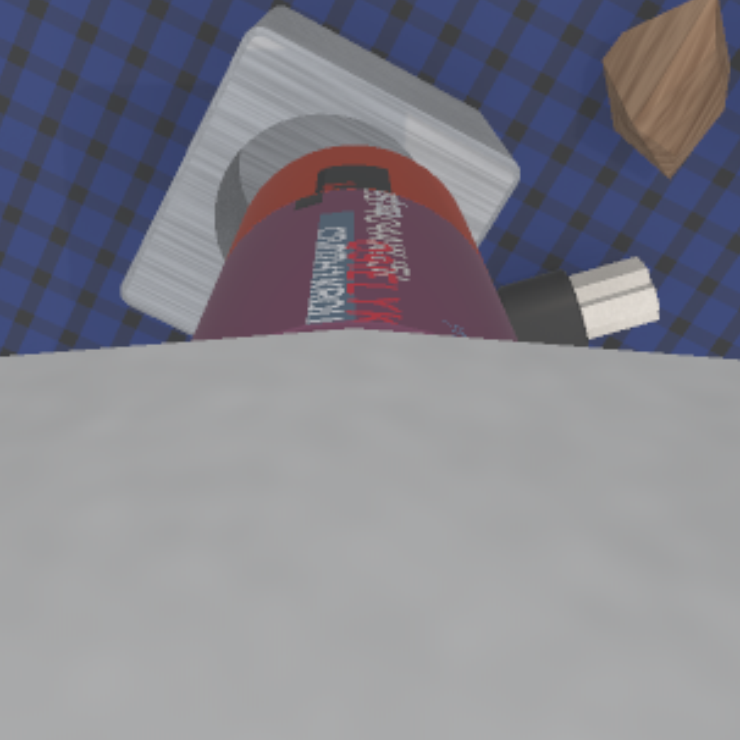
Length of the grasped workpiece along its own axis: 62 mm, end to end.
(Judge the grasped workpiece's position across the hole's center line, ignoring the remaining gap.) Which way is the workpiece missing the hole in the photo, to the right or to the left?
It's missing it to the right.
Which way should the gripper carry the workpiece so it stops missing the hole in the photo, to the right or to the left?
It should carry it to the left.
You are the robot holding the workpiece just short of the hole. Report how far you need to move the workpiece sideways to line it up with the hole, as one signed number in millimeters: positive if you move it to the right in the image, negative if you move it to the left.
-5 mm
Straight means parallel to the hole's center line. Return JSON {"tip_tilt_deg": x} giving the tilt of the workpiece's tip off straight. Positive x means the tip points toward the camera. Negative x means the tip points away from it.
{"tip_tilt_deg": -2}
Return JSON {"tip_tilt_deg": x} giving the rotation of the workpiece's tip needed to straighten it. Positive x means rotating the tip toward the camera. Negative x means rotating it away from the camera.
{"tip_tilt_deg": 2}
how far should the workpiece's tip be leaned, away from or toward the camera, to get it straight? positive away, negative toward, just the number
-2°
